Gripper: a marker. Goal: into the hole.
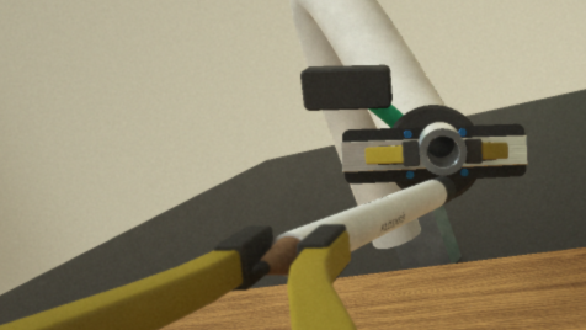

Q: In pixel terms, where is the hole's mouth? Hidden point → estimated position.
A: (443, 152)
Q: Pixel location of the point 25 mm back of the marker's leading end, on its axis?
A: (424, 197)
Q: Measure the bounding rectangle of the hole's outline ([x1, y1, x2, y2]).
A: [427, 136, 459, 167]
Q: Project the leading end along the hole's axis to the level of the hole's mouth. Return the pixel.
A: (443, 188)
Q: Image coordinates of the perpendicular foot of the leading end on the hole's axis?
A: (443, 152)
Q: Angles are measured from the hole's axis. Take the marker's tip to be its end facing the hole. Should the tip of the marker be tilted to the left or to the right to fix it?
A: The tip should be tilted to the left.
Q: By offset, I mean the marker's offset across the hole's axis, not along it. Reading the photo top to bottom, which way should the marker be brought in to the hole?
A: Toward the top
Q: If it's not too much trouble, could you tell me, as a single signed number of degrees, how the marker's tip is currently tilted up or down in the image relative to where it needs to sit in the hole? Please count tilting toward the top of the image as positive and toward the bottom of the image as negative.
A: -2°
